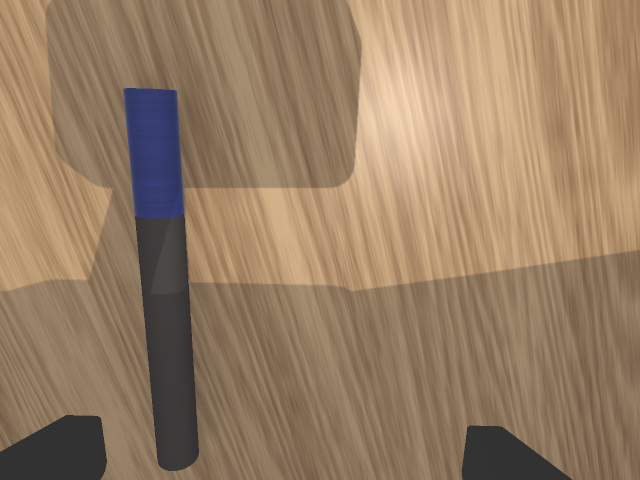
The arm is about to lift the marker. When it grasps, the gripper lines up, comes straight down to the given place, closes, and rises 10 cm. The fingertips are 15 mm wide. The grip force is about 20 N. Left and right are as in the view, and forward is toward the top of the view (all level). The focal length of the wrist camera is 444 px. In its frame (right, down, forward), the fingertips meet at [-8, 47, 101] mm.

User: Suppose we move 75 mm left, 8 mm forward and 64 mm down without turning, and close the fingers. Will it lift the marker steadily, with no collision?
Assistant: Yes

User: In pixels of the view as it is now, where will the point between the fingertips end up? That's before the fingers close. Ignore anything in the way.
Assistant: [93, 298]

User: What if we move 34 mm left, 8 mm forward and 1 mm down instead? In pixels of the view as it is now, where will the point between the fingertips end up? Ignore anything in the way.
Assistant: [132, 409]

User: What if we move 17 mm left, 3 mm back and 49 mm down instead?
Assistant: [248, 347]

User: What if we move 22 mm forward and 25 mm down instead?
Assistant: [290, 310]
